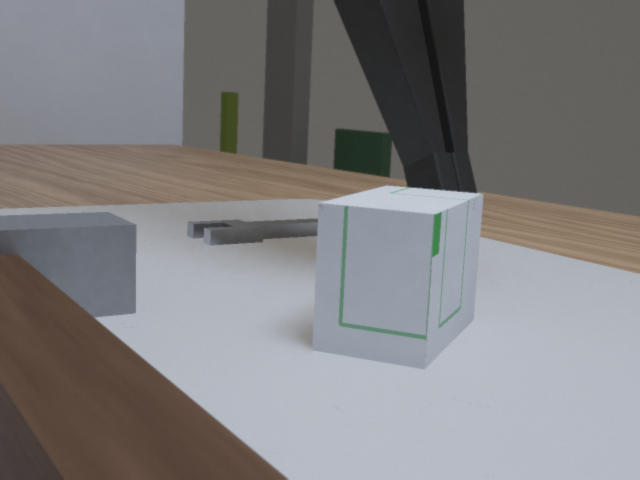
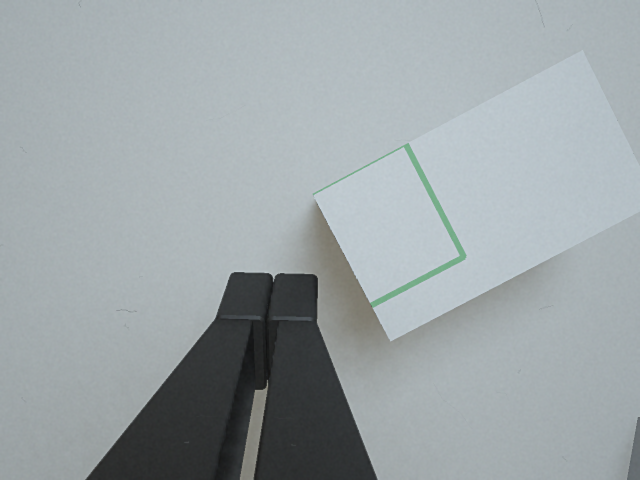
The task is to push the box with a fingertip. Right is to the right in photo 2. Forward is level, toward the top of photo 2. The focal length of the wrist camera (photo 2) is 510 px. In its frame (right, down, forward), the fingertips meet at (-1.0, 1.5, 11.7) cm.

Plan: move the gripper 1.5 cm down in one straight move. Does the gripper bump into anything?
No.

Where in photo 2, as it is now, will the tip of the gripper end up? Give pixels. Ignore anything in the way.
(279, 296)

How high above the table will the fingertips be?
2.4 cm

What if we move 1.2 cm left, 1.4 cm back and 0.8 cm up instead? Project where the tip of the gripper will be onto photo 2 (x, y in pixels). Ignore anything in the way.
(217, 377)

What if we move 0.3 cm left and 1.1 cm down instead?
(266, 298)

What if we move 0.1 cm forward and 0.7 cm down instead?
(277, 298)
